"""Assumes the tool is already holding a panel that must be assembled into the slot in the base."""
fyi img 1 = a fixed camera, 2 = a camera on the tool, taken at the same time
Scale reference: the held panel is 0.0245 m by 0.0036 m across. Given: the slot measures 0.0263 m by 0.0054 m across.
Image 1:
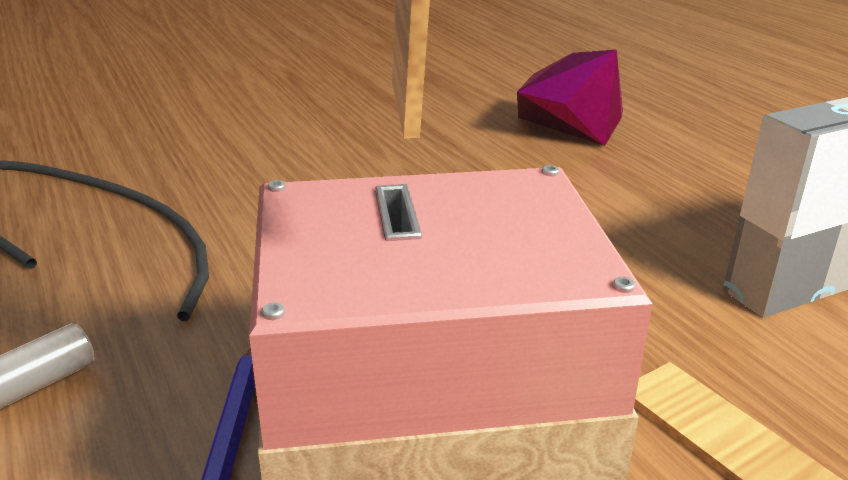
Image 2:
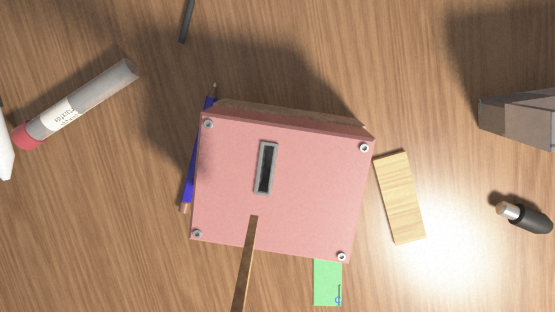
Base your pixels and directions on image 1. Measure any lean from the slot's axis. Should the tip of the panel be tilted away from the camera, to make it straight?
No
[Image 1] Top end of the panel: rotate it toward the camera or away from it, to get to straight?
Away
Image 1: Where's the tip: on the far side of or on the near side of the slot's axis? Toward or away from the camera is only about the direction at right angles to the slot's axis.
near side
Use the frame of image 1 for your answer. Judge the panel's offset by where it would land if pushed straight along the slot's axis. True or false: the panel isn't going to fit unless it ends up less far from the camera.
False
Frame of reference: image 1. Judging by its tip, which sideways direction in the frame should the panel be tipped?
Right
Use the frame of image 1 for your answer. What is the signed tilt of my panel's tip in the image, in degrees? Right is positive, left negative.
-2.9°
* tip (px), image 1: (405, 110)
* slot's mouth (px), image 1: (397, 208)
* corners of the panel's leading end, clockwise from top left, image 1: (392, 83), (406, 83), (419, 138), (403, 139)
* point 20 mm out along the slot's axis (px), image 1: (396, 142)
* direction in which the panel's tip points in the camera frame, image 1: [-0.06, 0.76, 0.65]
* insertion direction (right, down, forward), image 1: [-0.01, 0.86, 0.51]
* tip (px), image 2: (251, 237)
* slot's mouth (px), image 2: (265, 169)
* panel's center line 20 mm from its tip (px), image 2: (246, 267)
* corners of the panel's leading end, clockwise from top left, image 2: (250, 214), (258, 215), (252, 258), (245, 257)
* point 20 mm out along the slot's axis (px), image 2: (262, 180)
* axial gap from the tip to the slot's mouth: 3.8 cm
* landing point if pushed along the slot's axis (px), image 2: (259, 206)
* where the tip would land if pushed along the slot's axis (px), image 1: (405, 247)
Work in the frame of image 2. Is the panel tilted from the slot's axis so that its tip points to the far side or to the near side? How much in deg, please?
10.0 deg to the near side
